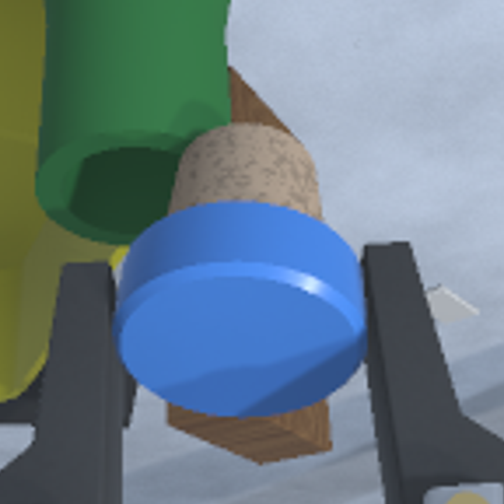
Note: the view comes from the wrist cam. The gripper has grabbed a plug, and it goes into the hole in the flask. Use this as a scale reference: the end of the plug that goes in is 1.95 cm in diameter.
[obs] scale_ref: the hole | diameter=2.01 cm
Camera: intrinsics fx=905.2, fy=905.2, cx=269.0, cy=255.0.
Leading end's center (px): (247, 176)
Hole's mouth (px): (137, 193)
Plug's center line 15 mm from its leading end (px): (243, 265)
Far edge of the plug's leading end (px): (244, 224)
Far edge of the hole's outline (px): (141, 234)
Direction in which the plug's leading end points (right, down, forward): [0.01, -0.74, 0.67]
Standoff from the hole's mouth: 3 mm
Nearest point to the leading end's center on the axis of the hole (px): (136, 212)
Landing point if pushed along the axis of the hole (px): (245, 157)
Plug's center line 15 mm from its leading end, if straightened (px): (255, 279)

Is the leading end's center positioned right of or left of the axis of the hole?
Right

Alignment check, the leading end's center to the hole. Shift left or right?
Left

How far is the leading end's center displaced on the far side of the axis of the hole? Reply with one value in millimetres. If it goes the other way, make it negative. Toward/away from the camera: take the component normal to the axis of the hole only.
-7

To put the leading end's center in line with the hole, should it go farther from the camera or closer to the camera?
Farther

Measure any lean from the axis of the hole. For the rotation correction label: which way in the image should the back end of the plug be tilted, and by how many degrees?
Right, 5.5°

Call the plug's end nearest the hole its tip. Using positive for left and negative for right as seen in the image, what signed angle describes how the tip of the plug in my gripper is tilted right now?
-5.5°

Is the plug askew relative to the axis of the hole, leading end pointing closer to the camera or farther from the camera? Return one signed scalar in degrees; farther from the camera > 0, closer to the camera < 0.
+10.1
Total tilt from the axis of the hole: 11.5°
